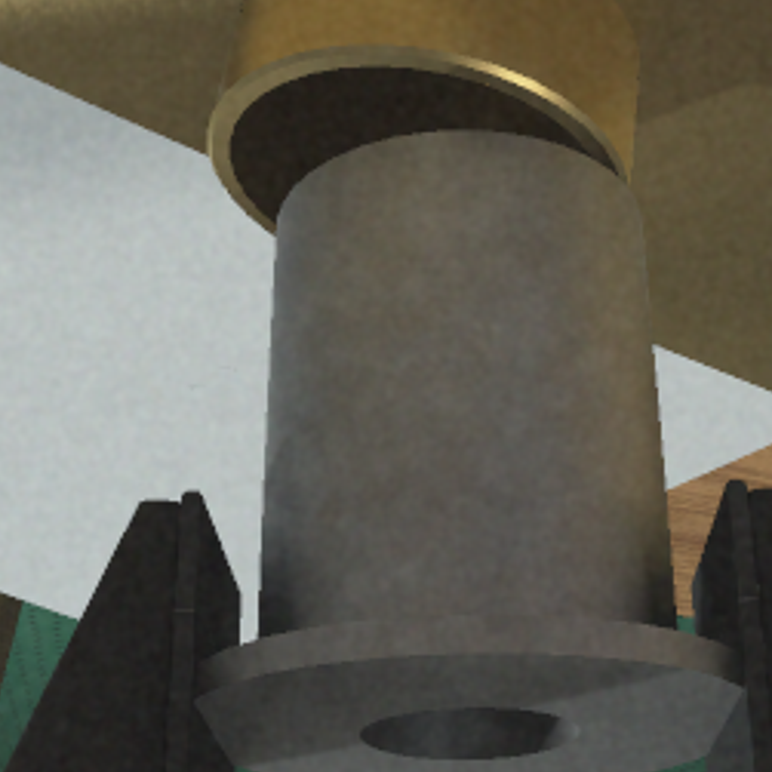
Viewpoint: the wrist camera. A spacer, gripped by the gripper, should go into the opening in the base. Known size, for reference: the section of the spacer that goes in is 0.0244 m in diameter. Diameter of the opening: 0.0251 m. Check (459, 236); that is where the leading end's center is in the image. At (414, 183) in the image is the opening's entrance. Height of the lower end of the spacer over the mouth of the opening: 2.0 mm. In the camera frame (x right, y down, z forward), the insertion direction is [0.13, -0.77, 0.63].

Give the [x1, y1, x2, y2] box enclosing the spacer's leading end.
[276, 131, 641, 323]
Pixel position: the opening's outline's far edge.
(401, 276)
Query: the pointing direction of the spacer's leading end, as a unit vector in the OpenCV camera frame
[-0.02, -0.77, 0.64]
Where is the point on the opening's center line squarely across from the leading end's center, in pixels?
(410, 208)
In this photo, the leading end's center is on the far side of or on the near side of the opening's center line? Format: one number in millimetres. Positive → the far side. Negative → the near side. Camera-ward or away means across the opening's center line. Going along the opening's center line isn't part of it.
2
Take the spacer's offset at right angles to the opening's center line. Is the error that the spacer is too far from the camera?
Yes
